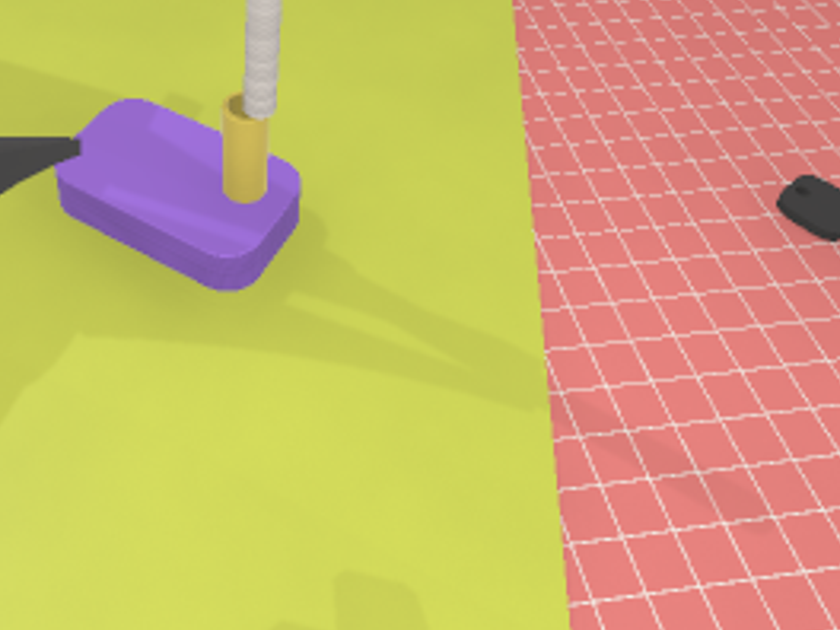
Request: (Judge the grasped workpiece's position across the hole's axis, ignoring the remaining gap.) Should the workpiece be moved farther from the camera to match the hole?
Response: Yes

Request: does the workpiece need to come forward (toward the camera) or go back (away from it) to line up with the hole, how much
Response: back, 2.3 mm

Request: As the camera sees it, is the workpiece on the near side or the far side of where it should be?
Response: the near side

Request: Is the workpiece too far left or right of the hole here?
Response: right

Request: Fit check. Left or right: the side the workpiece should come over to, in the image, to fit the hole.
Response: Left
